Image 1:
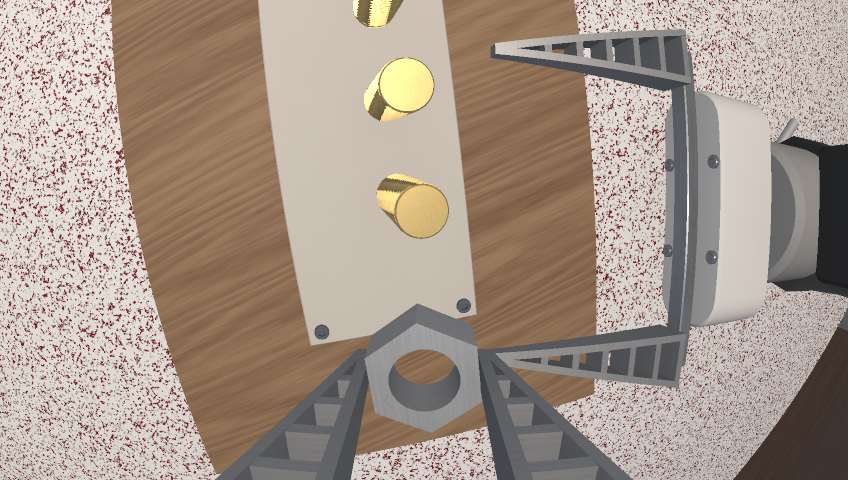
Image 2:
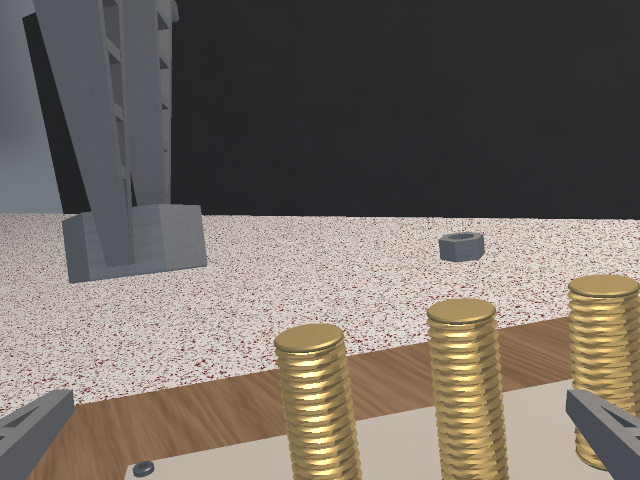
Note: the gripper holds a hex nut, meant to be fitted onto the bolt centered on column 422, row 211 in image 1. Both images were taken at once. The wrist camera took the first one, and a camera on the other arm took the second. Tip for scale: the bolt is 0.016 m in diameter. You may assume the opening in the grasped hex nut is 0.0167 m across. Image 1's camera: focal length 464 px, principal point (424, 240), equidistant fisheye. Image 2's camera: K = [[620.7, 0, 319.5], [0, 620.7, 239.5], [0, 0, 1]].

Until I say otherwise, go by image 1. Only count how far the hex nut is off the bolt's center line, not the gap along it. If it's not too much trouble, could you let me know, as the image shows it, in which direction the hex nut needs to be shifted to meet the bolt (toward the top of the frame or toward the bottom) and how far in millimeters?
Toward the top of the frame, 35 mm
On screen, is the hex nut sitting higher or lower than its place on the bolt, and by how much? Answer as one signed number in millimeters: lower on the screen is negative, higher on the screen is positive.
-35 mm
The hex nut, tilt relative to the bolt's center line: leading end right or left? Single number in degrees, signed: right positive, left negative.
+12
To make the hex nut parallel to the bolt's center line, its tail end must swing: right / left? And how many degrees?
Right, 12°
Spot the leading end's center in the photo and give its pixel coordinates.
(424, 356)
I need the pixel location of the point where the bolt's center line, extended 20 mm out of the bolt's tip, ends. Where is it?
(440, 223)
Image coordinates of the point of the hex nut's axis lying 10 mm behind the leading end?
(424, 374)
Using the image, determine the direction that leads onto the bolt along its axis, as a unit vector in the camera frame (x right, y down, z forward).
[-0.21, -0.20, 0.96]
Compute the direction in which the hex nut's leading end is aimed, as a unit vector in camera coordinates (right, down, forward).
[0.00, -0.20, 0.98]
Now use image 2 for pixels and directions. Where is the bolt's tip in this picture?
(308, 334)
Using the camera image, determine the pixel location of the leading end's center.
(139, 275)
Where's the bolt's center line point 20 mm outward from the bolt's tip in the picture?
(296, 246)
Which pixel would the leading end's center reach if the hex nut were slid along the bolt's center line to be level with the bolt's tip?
(153, 350)
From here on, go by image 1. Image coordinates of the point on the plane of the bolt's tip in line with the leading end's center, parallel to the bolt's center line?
(411, 330)
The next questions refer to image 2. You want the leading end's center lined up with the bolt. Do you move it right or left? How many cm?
Right, 3.4 cm
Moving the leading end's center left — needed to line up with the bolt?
No
